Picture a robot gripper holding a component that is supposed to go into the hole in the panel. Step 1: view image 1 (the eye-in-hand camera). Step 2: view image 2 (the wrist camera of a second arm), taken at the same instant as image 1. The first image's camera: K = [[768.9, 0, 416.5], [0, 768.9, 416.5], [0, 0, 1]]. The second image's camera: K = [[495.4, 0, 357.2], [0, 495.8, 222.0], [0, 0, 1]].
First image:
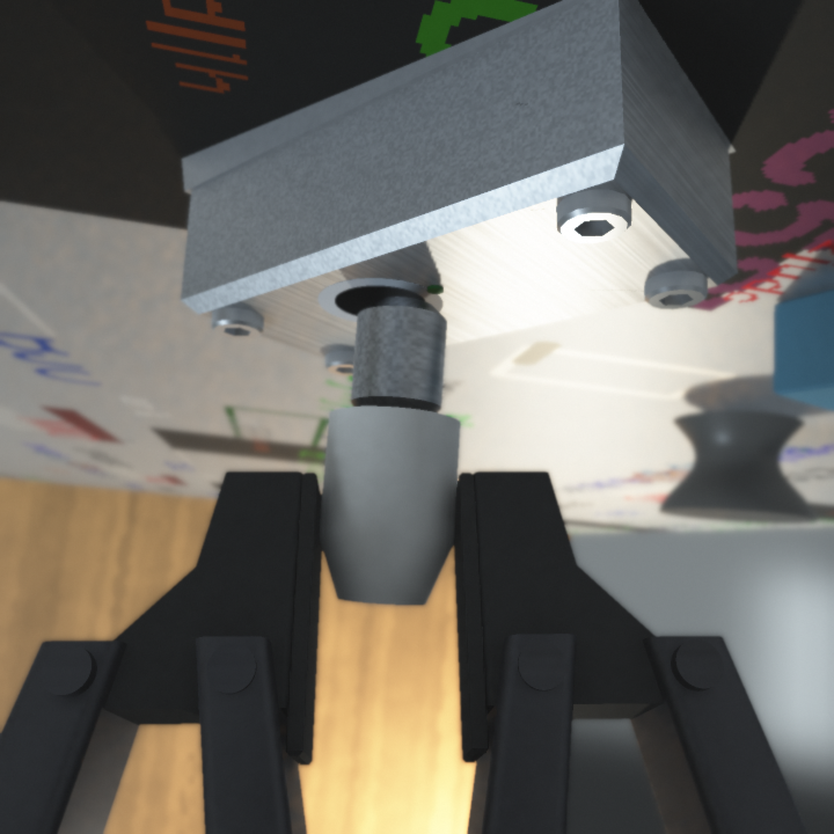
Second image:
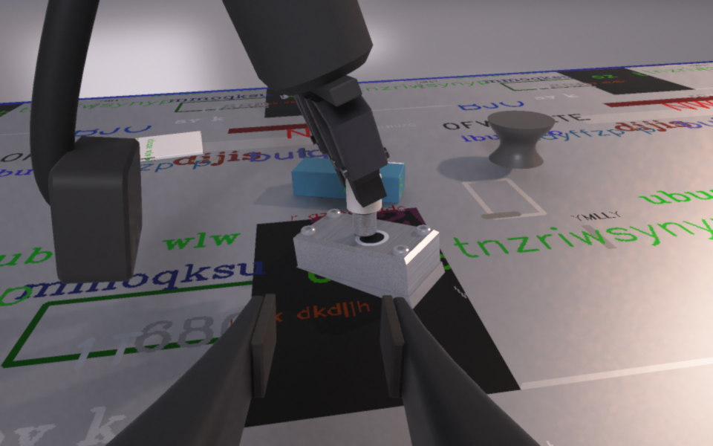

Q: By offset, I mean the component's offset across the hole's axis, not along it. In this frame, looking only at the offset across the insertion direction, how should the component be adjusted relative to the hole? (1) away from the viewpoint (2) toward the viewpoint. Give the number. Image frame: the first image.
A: 1

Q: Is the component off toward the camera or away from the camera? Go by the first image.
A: toward the camera

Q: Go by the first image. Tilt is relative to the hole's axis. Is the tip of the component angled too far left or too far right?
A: Too far right

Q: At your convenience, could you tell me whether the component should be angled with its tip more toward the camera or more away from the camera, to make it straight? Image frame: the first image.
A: Away

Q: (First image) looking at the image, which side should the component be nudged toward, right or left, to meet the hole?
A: left

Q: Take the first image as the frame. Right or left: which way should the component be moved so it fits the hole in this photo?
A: left
